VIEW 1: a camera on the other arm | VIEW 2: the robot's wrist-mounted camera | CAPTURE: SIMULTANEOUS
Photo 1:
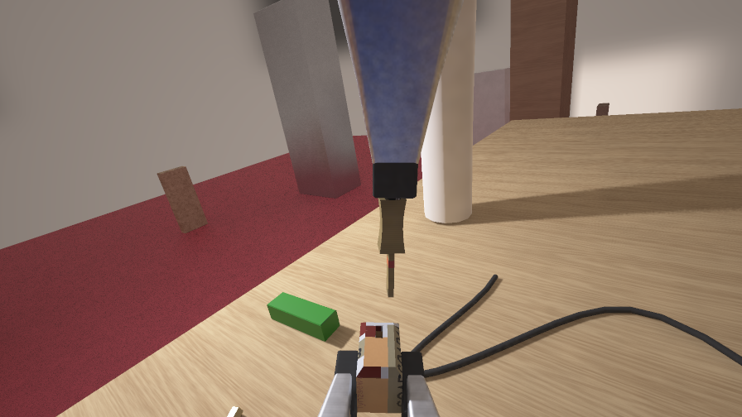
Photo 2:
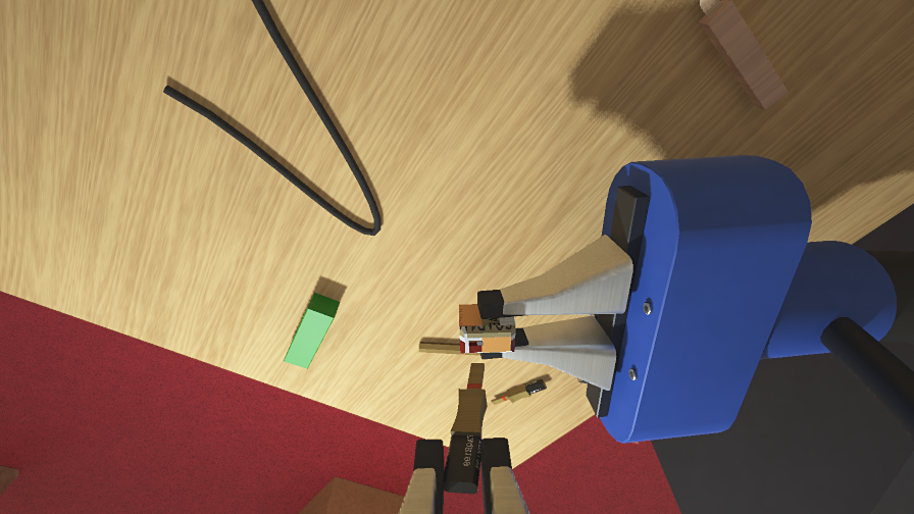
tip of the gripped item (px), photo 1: [389, 293]
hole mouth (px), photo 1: [379, 331]
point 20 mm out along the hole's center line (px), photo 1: [379, 284]
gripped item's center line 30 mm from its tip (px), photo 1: [391, 206]
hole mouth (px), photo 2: [475, 343]
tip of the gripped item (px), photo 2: [478, 364]
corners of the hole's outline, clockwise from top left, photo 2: [468, 341], [482, 340], [482, 345], [469, 345]
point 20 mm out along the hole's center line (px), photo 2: [478, 378]
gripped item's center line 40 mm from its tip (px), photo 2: [463, 462]
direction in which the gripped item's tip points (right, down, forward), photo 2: [0.15, -0.45, 0.88]
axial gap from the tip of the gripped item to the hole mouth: 16.5 mm
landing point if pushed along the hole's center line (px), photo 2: [475, 336]
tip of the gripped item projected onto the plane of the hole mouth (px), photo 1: [389, 331]
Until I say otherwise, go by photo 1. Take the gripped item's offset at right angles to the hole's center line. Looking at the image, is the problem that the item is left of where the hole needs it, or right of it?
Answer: It's right of it.
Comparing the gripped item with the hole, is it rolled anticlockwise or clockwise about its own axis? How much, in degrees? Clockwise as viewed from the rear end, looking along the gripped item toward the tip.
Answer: anticlockwise, 6 degrees
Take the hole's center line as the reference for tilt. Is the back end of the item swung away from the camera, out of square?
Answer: Yes
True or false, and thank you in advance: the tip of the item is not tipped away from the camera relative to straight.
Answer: True
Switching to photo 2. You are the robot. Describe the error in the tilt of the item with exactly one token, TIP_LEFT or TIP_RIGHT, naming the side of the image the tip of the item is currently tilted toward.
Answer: TIP_RIGHT
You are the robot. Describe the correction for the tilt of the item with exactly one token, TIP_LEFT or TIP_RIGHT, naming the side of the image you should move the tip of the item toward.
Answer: TIP_LEFT
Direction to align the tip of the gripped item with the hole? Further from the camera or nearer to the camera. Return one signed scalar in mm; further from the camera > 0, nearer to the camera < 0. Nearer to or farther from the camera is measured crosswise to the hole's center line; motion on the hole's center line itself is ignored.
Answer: 3.4
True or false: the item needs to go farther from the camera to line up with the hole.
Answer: True
